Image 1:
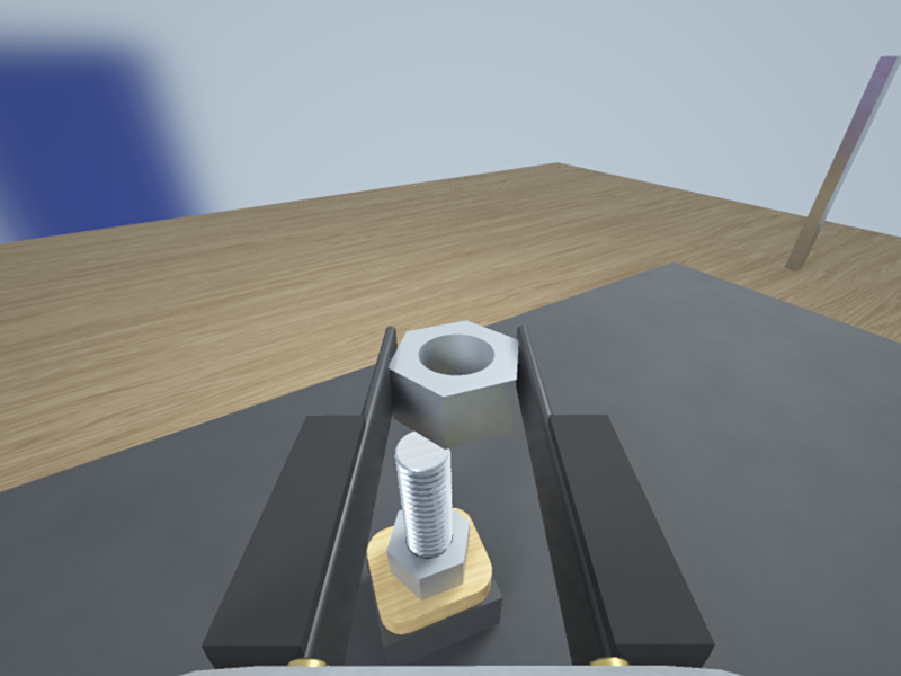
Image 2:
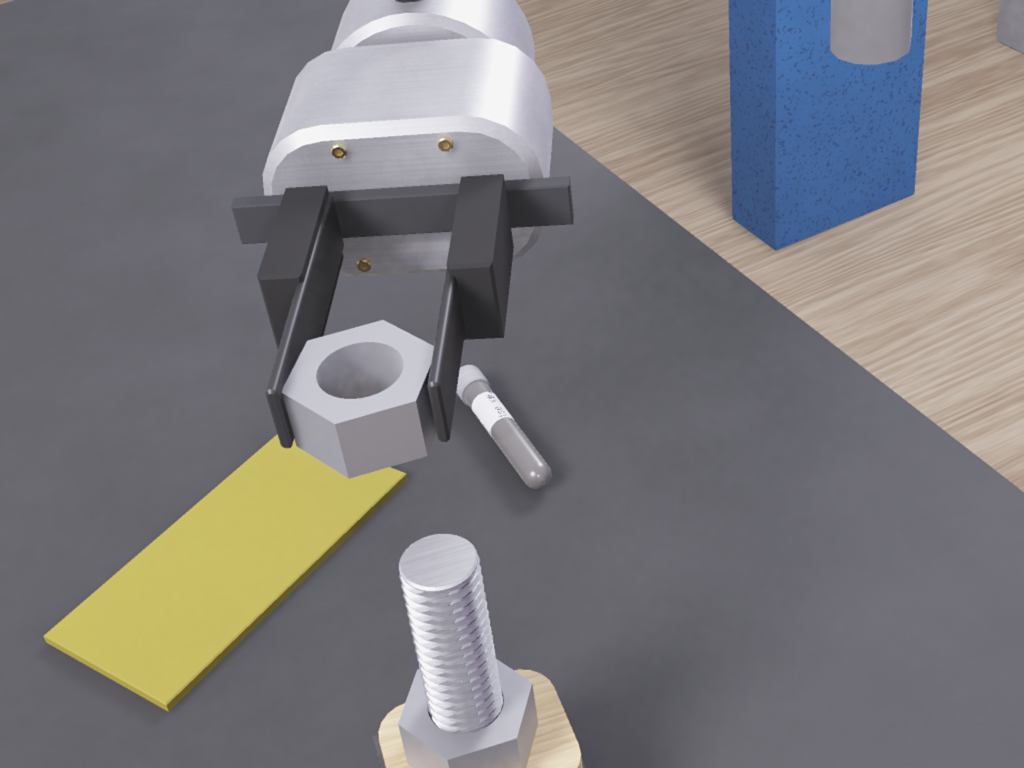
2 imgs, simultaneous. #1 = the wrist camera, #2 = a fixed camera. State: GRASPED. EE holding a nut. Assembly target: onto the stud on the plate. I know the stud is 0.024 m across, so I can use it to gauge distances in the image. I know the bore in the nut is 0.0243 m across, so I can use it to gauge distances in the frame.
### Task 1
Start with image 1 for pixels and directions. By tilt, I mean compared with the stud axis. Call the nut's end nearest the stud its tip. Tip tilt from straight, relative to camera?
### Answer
2° toward the camera.

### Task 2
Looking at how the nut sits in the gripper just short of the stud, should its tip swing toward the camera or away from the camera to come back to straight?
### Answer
Its tip should swing 2° away from the camera.

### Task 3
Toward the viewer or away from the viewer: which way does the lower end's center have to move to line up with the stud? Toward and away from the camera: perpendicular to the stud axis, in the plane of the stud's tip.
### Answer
away

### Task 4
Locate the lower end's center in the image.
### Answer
[456, 403]

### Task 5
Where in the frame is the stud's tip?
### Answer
[422, 448]

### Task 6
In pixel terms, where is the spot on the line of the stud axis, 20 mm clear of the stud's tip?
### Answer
[419, 413]

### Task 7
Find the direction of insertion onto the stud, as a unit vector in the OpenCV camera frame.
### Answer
[0.01, 0.83, 0.55]

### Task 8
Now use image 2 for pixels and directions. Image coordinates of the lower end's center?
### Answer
[372, 425]

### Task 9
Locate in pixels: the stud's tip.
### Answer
[437, 560]

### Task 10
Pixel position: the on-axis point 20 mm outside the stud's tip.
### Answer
[428, 509]

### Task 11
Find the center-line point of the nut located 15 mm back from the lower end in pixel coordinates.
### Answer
[363, 384]

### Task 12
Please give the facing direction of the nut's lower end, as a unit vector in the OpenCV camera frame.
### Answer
[0.11, 0.76, 0.64]

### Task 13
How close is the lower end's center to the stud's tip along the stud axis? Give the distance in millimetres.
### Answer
39 mm

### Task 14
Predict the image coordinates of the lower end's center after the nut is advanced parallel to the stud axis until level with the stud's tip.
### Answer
[394, 524]

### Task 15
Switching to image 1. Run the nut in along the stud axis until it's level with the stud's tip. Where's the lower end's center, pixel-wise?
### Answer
[457, 477]
